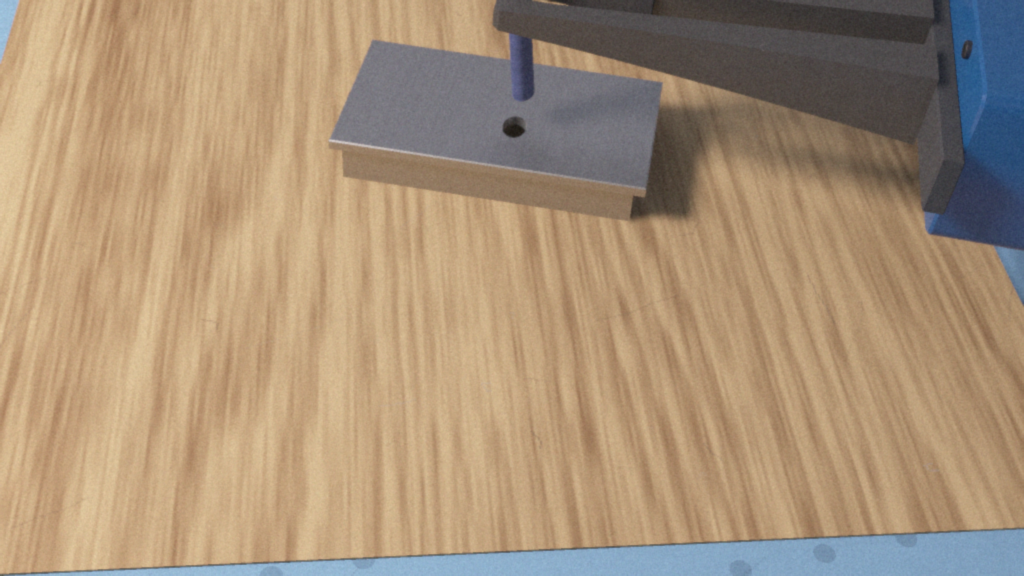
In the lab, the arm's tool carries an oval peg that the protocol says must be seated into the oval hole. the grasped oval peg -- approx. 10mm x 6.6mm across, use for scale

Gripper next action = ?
Tilt the oval peg's upper end 6 deg right and 4 deg closer to the camera, pivoting on its leading end. Shift the oval peg 2 mm left and 2 mm closer to the camera. Then slide it straight in.

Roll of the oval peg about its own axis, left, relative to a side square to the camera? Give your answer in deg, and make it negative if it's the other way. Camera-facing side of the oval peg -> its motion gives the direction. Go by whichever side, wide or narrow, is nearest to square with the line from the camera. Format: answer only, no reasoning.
11

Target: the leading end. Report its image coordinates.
(523, 92)

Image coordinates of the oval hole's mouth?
(514, 126)

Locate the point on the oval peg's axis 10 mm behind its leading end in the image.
(522, 63)

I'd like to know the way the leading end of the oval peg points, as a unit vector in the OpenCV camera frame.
[0.04, 0.76, 0.65]

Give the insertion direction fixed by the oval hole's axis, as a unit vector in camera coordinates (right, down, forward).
[-0.06, 0.71, 0.70]

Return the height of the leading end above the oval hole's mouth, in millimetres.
11

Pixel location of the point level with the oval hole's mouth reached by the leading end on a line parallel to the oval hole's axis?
(521, 122)

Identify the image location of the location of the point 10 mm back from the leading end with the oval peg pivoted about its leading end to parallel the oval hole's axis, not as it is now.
(525, 64)

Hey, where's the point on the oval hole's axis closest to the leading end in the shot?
(516, 97)

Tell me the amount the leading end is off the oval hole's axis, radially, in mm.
3
